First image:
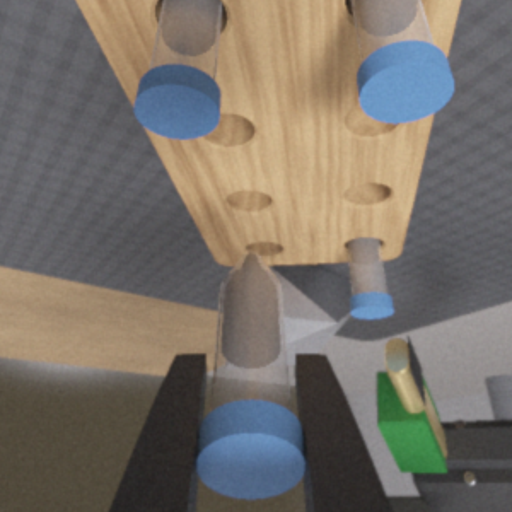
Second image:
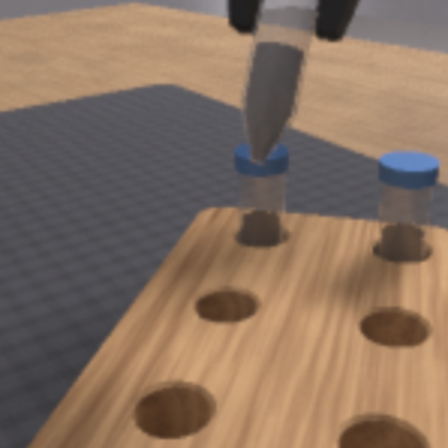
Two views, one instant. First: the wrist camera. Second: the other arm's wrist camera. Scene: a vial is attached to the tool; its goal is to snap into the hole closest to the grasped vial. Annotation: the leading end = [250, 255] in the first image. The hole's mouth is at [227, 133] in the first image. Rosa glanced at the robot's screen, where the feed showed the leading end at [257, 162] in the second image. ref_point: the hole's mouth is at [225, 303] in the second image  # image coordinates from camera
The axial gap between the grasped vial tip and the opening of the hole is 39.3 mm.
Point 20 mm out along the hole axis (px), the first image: [223, 191]
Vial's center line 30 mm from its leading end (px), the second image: [281, 39]
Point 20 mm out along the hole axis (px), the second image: [224, 234]
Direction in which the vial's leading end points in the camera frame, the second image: [-0.19, 0.98, -0.03]
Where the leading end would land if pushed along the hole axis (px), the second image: [257, 305]
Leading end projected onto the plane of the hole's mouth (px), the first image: [253, 128]
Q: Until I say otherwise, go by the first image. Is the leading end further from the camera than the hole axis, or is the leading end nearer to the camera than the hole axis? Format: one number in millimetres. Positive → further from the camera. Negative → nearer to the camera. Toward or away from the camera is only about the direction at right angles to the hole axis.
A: -2.9
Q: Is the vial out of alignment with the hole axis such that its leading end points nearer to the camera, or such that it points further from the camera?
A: Further
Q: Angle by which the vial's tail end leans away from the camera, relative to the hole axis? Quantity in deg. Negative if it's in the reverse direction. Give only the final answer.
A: -28
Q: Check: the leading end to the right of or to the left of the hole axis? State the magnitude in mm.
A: Right, 7.8 mm
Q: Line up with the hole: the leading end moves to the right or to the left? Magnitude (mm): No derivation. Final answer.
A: Left, 7.8 mm
